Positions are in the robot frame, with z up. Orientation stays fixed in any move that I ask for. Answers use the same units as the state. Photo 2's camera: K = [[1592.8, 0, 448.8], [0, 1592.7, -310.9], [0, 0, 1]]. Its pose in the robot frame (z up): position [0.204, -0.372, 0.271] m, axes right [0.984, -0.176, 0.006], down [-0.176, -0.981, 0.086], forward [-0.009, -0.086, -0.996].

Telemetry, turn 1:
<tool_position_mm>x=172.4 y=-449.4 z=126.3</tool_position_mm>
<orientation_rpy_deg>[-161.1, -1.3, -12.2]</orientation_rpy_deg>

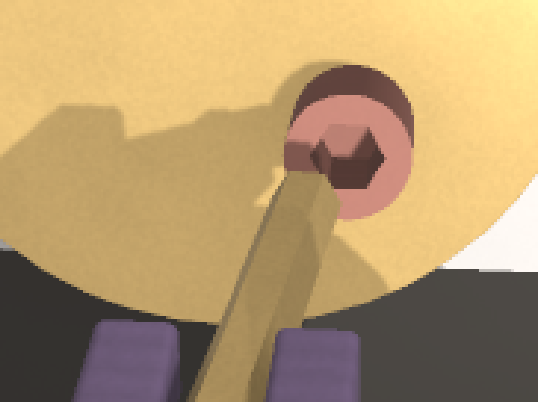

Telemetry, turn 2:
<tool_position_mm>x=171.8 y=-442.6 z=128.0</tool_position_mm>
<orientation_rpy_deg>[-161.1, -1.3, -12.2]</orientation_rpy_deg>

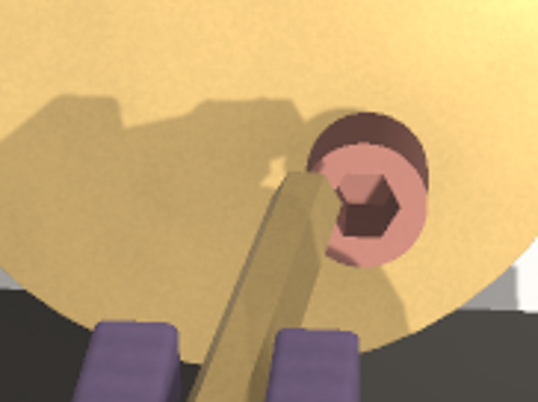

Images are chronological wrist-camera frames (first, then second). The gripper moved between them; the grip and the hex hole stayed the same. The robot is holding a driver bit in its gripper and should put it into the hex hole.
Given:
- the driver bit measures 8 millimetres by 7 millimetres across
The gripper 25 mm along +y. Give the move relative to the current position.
x=0.0 y=25.0 z=0.0
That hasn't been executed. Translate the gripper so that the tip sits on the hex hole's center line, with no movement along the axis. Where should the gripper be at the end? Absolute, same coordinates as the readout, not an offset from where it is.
x=176.7 y=-448.3 z=128.0
